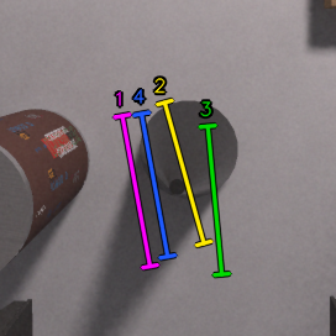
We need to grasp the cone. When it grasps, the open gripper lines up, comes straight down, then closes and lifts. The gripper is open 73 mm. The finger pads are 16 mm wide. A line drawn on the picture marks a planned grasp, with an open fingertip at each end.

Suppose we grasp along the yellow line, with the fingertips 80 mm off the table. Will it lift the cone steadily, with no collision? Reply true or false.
true
